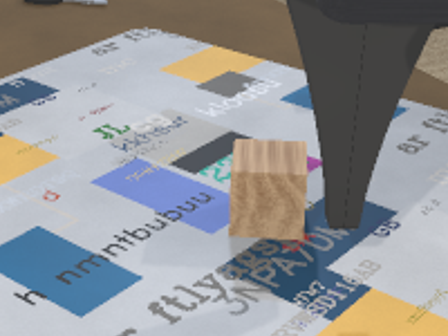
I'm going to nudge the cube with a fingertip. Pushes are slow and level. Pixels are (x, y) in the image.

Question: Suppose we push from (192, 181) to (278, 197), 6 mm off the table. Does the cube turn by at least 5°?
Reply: Yes
